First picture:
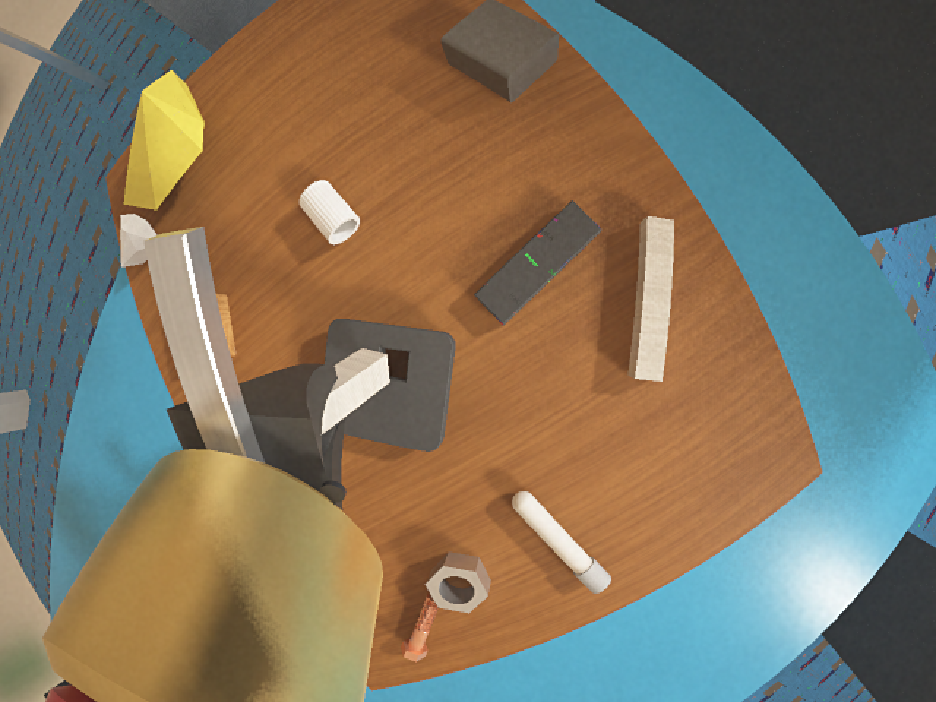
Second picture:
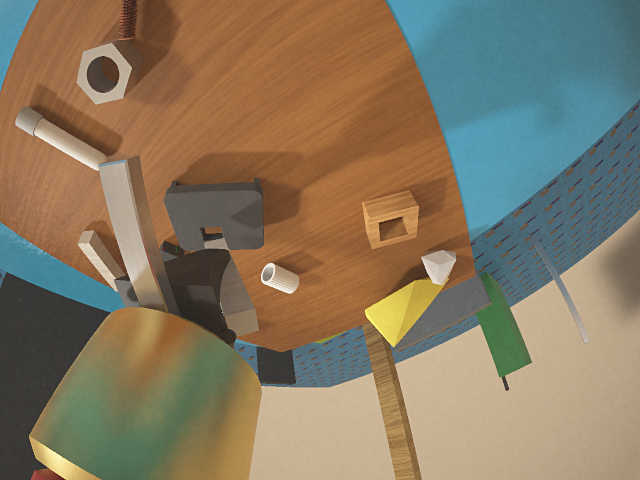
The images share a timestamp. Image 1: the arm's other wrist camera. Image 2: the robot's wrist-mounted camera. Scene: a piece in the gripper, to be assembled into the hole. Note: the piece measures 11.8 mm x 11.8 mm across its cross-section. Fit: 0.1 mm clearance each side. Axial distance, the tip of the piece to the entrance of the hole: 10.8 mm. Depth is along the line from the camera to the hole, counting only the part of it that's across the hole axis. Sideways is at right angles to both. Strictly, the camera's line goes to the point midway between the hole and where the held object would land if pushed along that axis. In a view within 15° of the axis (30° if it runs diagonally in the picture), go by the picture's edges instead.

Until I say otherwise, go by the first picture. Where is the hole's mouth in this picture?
(392, 364)
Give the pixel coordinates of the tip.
(375, 365)
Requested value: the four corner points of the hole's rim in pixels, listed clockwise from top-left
(380, 347), (408, 351), (405, 381), (377, 376)
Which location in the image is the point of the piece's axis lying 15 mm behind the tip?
(350, 383)
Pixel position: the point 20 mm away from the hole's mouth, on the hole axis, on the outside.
(374, 369)
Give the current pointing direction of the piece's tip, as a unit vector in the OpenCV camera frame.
[0.46, -0.40, 0.79]
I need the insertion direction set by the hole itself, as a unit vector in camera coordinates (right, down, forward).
[0.15, -0.05, 0.99]
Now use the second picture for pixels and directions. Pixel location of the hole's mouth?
(212, 234)
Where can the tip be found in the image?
(215, 249)
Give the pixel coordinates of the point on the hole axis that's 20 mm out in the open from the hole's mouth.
(209, 262)
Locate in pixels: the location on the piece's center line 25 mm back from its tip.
(223, 271)
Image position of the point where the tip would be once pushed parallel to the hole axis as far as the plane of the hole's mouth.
(217, 234)
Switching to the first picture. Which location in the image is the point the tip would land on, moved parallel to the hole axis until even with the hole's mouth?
(385, 362)
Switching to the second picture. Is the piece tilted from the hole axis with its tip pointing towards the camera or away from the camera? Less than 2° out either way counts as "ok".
away
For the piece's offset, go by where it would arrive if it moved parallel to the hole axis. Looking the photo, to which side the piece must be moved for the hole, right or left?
Left
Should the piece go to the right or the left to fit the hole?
It should go to the left.
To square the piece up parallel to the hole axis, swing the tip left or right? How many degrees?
10.5° right
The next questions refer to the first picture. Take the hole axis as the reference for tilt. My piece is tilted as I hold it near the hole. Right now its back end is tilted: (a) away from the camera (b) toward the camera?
a
